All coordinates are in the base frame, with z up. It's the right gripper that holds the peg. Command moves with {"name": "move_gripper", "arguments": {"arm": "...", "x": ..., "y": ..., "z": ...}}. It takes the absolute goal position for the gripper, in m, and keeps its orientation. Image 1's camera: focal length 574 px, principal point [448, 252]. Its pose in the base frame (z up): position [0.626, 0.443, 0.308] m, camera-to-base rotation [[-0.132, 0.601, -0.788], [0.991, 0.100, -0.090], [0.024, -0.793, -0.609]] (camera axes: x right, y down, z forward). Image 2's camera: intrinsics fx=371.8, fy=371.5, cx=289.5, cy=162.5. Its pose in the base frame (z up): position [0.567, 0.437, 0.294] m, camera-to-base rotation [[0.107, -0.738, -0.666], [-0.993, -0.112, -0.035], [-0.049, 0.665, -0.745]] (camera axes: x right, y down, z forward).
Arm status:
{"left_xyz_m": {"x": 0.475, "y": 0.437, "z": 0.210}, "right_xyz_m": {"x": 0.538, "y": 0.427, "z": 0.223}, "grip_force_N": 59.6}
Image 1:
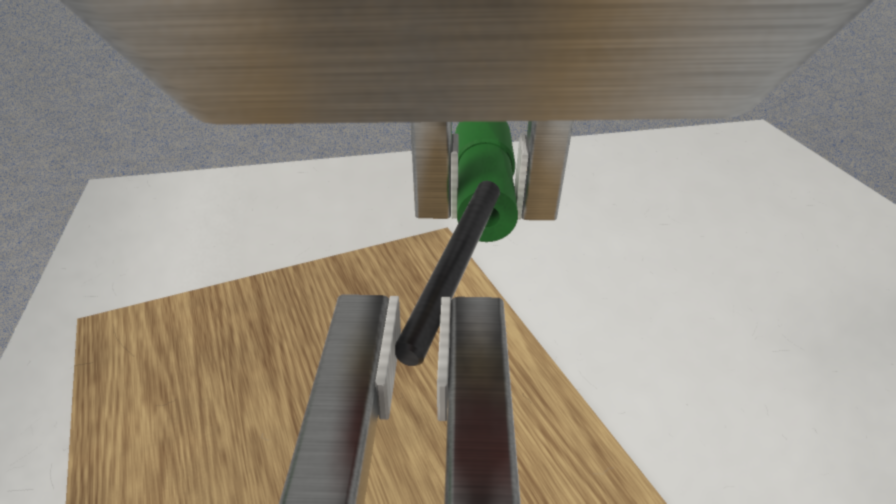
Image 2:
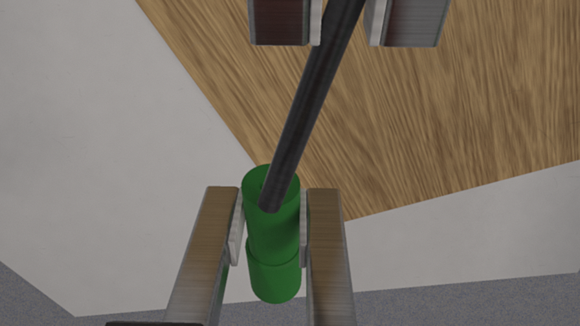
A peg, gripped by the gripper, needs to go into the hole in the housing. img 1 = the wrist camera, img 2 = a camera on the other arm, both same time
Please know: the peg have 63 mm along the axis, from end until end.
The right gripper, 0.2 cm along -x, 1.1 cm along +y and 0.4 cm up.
{"name": "move_gripper", "arguments": {"arm": "right", "x": 0.536, "y": 0.438, "z": 0.227}}
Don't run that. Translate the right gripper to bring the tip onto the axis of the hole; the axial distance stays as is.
{"name": "move_gripper", "arguments": {"arm": "right", "x": 0.538, "y": 0.427, "z": 0.213}}
